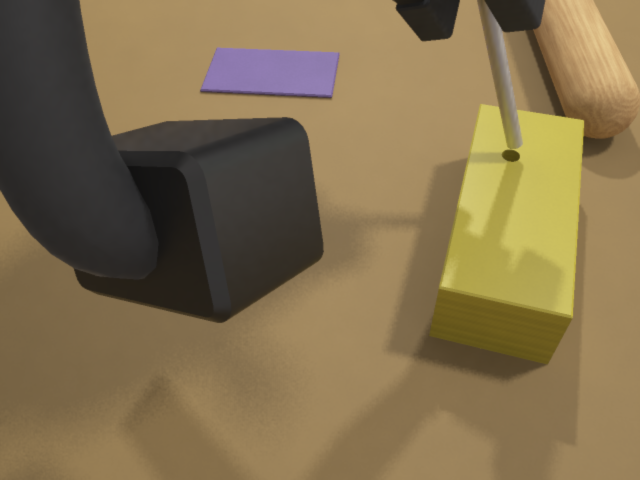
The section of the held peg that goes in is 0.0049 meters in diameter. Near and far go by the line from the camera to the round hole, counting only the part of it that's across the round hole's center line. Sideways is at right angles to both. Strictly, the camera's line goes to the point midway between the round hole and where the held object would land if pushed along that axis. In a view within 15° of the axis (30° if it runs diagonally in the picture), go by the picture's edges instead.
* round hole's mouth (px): x=510, y=155
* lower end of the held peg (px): x=515, y=145
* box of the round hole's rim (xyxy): [501, 149, 520, 161]
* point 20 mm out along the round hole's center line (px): x=524, y=105
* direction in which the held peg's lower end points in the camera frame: [0.35, 0.74, 0.58]
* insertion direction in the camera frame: [0.04, 0.63, 0.78]
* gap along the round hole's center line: 4.6 mm
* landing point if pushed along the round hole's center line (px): x=512, y=156
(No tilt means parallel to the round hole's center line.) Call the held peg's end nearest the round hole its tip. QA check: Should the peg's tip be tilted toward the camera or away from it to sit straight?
The tip should be tilted 5° away from the camera.
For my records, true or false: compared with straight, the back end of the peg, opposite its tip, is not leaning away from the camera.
False
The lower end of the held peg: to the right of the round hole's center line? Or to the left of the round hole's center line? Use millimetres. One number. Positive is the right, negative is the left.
0.4
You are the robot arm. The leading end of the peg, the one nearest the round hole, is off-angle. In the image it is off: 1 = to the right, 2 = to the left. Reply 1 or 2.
1
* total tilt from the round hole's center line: 22 deg
